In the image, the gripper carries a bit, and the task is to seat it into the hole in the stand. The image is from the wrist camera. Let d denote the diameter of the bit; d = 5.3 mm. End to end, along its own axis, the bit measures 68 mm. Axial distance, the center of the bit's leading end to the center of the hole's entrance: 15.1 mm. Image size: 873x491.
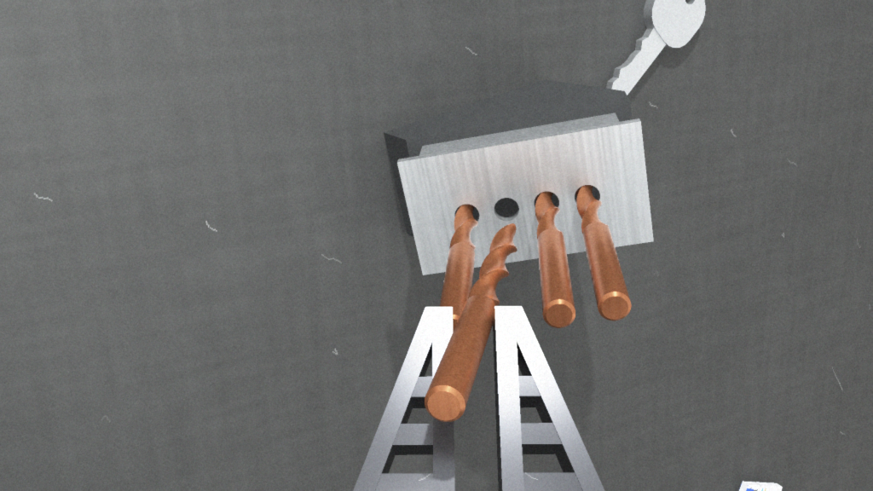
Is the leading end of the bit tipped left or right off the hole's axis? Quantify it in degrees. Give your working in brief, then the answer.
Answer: Leading end at (508, 234)
50 mm back along its center line: (467, 342)
If it were straight, that would be at (507, 367)
The difference has a component of 40.1 px left
At about 6.86 px/mm, that's 40.1 / 6.86 = 5.8 mm
Its rear end leans asin(5.8 / 50) = 7° that way, so its leading end points right
So: Right, 7 degrees
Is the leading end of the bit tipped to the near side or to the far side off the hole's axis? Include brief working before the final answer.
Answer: Leading end at (508, 234)
50 mm back along its center line: (467, 342)
If it were straight, that would be at (507, 367)
The difference has a component of 21.7 px to the near side
At about 5.91 px/mm, that's 21.7 / 5.91 = 3.7 mm
Its rear end leans asin(3.7 / 50) = 4° that way, so its leading end points to the far side
So: Far side
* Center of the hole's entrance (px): (506, 209)
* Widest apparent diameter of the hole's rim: 25 px
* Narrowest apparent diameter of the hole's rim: 23 px
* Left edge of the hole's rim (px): (494, 209)
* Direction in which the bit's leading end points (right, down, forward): [0.20, -0.33, 0.92]
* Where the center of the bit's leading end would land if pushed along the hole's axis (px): (508, 207)
